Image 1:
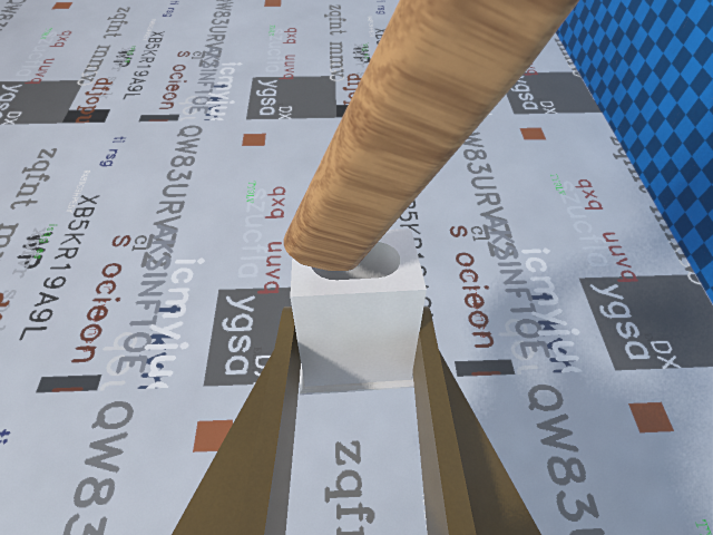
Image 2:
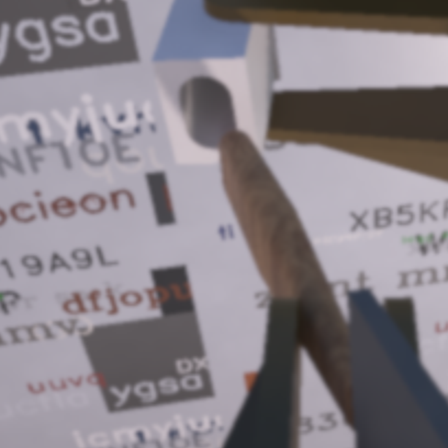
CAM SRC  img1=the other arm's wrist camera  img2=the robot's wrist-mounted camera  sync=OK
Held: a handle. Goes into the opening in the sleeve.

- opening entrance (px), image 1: (355, 259)
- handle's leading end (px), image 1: (316, 258)
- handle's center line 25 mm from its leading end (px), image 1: (364, 186)
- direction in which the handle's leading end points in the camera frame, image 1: [-0.38, 0.44, 0.81]
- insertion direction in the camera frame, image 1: [0.00, 0.71, 0.70]
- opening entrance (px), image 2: (208, 114)
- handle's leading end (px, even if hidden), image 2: (235, 159)
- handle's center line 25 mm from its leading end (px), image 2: (252, 192)
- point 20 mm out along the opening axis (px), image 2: (194, 169)
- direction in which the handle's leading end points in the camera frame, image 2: [-0.25, -0.34, 0.91]
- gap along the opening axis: 6.4 mm
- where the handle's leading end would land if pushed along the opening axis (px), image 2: (238, 142)
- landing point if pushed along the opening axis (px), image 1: (318, 279)

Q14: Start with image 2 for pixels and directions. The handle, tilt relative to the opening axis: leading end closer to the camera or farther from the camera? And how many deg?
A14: 26° farther

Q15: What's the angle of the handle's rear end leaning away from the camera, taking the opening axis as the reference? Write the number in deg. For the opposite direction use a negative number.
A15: -26

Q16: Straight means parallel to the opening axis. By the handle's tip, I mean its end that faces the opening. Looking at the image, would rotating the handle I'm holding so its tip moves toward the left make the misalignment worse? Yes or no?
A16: Yes

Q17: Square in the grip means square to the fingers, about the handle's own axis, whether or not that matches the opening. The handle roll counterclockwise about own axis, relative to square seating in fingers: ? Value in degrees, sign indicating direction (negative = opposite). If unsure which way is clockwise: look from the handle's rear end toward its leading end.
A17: +3

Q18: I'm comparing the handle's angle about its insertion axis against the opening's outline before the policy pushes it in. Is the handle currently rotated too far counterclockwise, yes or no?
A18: No.

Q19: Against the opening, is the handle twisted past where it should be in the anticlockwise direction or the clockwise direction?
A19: clockwise

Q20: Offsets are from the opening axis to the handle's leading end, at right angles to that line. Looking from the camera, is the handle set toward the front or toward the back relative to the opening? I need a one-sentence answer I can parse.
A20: It is set toward the back.

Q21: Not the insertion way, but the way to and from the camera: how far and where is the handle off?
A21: 6.1 mm too far from the camera

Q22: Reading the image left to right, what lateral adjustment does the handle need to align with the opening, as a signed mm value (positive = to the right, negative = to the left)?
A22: -8.1 mm

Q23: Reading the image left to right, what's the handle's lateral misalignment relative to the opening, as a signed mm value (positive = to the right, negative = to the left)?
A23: +8.1 mm
